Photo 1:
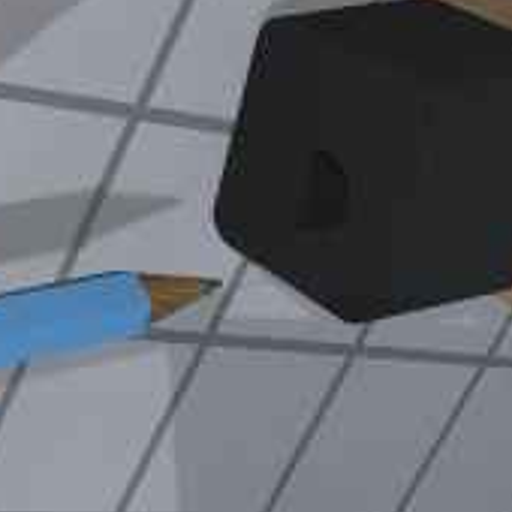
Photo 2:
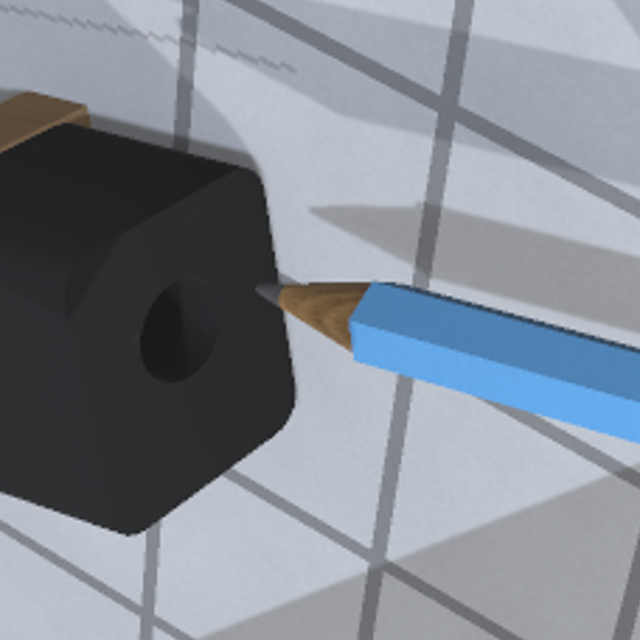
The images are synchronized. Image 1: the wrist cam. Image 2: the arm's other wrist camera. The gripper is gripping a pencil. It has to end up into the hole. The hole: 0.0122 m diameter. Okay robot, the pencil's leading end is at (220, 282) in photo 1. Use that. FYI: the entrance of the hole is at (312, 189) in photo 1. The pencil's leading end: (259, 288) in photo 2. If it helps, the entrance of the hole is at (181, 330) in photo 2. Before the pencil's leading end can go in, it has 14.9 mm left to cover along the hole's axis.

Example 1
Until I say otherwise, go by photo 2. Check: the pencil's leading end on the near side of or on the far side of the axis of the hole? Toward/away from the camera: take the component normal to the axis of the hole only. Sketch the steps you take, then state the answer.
Photo 2: leading end at (259, 288), hole at (181, 330)
Photo 1: leading end at (220, 282), hole at (312, 189)
Let g be the gap along the axis, d the offset away from photo 2's camera, and s the offset downward in photo 2
s ≈ -6.6 mm
In photo 2 it looks 5.8 mm out along the axis: 0.76 g + 0.65 d + 0.01 s = 5.8
In photo 1 it looks 9.9 mm across the axis (down is positive): -0.96 d - 0.27 s = 9.9
Solving: g = 15.0 mm, d = -8.5 mm
So: near side
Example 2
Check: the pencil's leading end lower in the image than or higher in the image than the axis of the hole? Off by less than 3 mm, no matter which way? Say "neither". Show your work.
Leading end at (259, 288), hole at (181, 330)
Gap along the axis ≈ 14.9 mm
Pushed straight in, it lands at (150, 257)
Its miss has a component of 60.9 px toward the top of the picture
Scale that way ≈ 9.24 px/mm
Offset = 60.9 / 9.24 = 6.6 mm
So: higher
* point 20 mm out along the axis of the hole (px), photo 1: (193, 212)
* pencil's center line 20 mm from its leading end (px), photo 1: (98, 308)
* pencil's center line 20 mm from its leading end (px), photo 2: (414, 331)
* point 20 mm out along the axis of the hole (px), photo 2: (326, 372)
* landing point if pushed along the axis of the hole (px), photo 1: (306, 264)
